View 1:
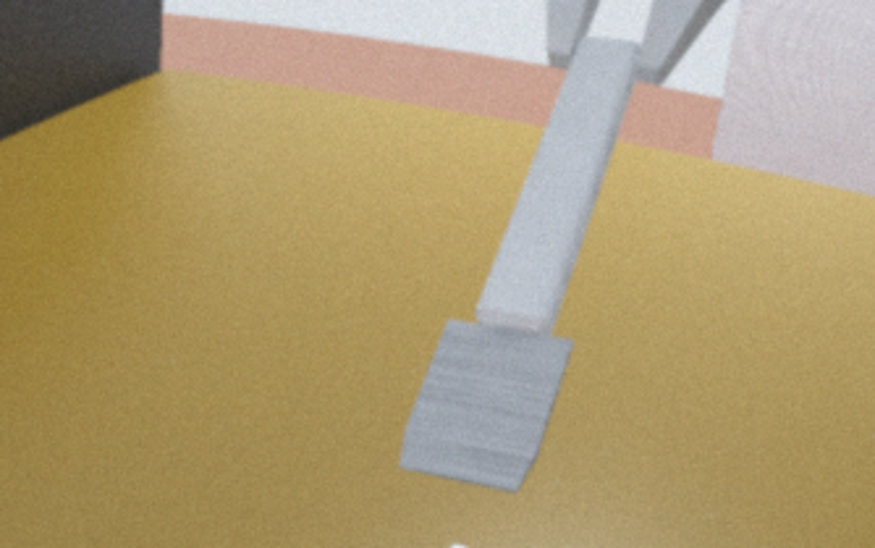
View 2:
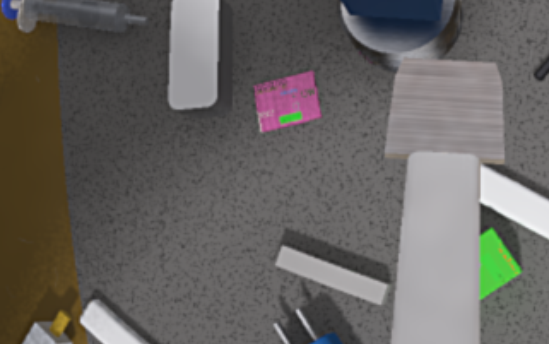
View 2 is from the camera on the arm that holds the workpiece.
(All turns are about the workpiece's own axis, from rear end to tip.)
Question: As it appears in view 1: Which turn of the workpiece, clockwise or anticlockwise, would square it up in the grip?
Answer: clockwise
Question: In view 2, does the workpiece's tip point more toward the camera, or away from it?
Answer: away
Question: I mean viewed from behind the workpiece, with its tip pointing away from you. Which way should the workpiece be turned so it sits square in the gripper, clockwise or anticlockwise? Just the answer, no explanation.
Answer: anticlockwise
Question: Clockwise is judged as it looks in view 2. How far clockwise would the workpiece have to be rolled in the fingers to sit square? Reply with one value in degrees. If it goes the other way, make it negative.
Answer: -5
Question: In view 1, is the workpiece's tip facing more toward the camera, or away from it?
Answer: toward
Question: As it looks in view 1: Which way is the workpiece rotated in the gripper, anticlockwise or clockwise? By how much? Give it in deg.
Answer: 5° anticlockwise
